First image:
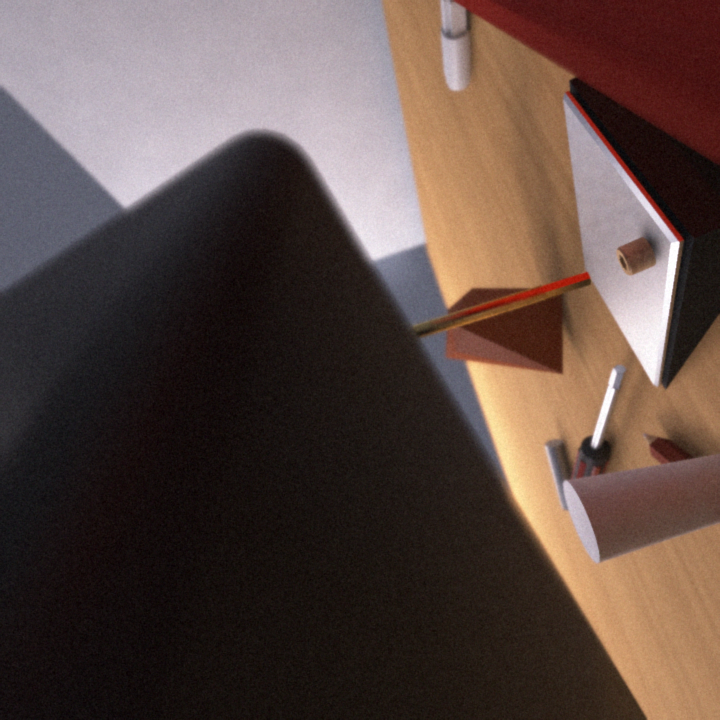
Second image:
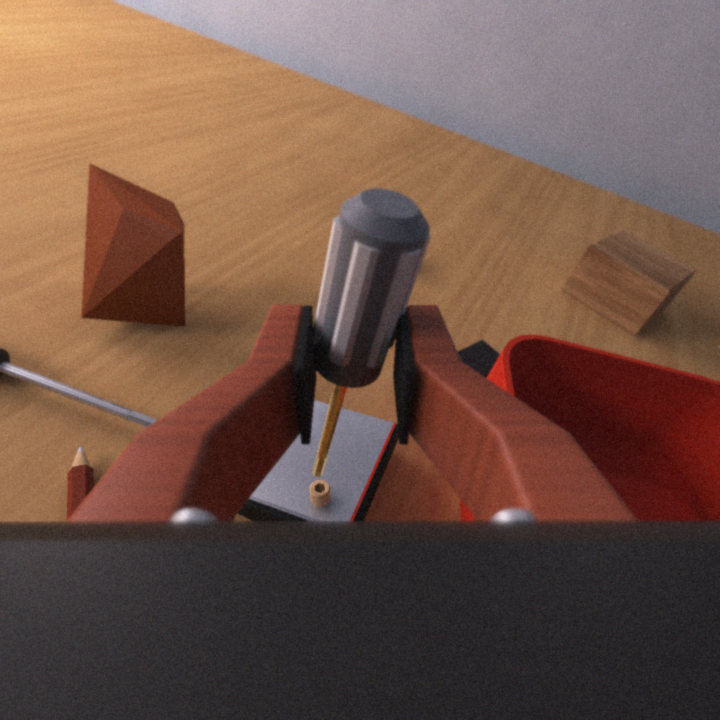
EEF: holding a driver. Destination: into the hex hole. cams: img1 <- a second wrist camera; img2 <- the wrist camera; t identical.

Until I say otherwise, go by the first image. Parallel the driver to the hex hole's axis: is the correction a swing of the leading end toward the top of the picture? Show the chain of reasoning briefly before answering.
Leading end at [588, 277]
30 mm back along its center line: [455, 319]
If it were straight, that would be at [460, 333]
The difference has a component of 13.7 px toward the top of the picture
At about 4.31 px/mm, that's 13.7 / 4.31 = 3.2 mm
Its tail end leans asin(3.2 / 30) = 6° that way, so its leading end points toward the bottom of the picture
So: yes

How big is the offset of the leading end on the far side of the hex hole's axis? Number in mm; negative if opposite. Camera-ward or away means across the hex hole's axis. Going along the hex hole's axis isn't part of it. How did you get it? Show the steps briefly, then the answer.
The first image: leading end at [588, 277], hex hole at [622, 262]
The second image: leading end at [317, 473], hex hole at [319, 487]
Let g be the gap along the axis, d the offset away from the first image's camera, and s the offset downward in the first image
s ≈ 0.2 mm
In the first image it looks 7.1 mm out along the axis: 0.97 g + 0.22 d = 7.1
In the second image it looks 4.4 mm out along the axis: 0.59 g + 0.7 d - 0.41 s = 4.4
Solving: g = 7.3 mm, d = 0.3 mm
So: 0.3

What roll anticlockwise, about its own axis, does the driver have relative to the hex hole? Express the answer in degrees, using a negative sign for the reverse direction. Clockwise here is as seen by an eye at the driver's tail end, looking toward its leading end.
21

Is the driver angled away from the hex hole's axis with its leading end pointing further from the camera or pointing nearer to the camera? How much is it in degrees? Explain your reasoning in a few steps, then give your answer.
If it were straight, the driver would be seen about 81° from end-on
It's seen about 70° from end-on
Its tail end leans 81 - 70 = 11° nearer to the camera, so its leading end points further from the camera
So: further, 11°
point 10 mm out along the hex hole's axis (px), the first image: [575, 282]
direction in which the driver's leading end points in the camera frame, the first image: [0.95, -0.29, -0.12]
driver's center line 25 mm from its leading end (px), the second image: [330, 423]
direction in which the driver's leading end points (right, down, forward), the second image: [-0.21, 0.70, 0.68]
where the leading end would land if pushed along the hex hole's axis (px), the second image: [318, 487]
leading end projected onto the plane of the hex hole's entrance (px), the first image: [622, 263]

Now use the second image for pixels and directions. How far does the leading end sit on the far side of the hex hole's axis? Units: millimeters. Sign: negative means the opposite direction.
0.3

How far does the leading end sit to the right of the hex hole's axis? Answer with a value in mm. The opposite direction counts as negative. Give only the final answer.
-0.4
